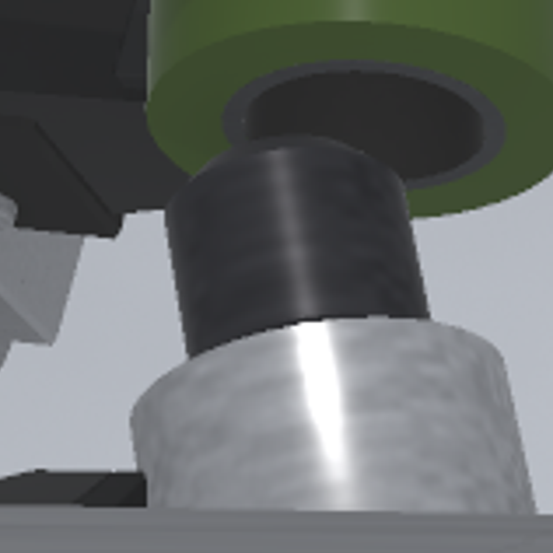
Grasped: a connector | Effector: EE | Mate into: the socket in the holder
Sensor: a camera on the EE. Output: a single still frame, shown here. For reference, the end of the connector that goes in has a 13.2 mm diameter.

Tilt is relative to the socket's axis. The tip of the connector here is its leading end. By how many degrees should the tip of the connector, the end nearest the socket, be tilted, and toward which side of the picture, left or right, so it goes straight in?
10° to the right

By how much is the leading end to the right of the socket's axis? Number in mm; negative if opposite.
-4.7

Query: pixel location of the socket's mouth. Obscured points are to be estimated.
(365, 129)

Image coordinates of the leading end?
(280, 177)

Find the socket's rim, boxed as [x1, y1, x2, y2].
[242, 70, 486, 183]

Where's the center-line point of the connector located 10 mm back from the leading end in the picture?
(310, 335)

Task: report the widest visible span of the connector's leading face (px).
168

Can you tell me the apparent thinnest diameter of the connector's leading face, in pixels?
80

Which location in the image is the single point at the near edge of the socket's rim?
(368, 70)

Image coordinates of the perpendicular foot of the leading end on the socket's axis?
(365, 171)

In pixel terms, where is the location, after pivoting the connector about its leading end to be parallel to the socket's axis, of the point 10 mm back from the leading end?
(277, 340)

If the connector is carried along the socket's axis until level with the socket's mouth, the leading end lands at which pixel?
(281, 135)
